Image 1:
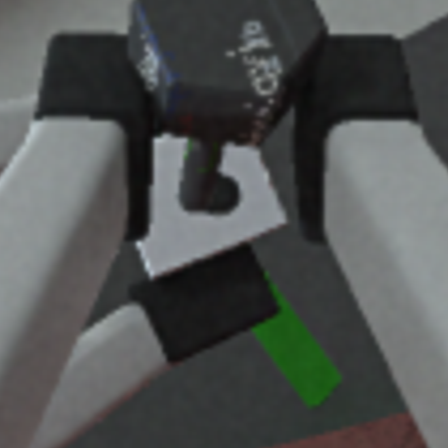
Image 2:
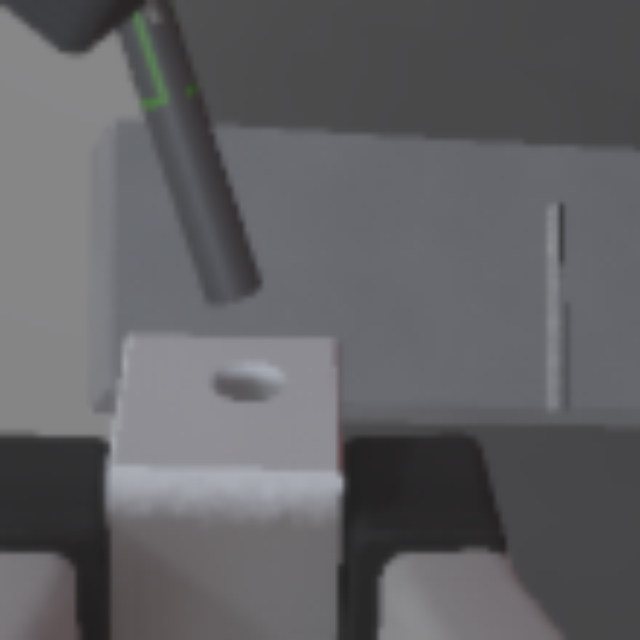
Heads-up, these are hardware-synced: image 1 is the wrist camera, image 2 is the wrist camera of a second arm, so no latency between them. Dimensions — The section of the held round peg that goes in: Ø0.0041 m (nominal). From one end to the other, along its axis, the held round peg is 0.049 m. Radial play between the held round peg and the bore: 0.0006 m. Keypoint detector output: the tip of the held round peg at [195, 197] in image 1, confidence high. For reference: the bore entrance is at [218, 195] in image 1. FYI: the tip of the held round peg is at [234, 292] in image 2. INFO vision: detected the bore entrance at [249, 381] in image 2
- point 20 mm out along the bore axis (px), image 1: [221, 199]
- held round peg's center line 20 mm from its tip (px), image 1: [207, 134]
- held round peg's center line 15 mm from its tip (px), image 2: [168, 90]
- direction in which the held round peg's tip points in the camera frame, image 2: [0.30, 0.95, 0.10]
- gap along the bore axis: 8.9 mm
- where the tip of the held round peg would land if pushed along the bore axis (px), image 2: [233, 401]
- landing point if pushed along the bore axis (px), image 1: [195, 195]
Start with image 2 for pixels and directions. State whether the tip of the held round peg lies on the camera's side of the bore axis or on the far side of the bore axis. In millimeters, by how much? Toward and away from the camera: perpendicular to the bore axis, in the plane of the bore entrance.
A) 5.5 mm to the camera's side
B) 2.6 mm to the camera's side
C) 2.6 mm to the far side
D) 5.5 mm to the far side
B
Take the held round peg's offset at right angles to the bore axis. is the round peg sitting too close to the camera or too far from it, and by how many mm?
too close to the camera, 2.6 mm
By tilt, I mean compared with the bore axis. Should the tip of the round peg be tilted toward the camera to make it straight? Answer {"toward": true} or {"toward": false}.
{"toward": false}
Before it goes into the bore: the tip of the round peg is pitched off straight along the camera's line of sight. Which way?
Toward the lens
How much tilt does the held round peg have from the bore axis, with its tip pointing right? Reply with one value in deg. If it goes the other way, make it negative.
18
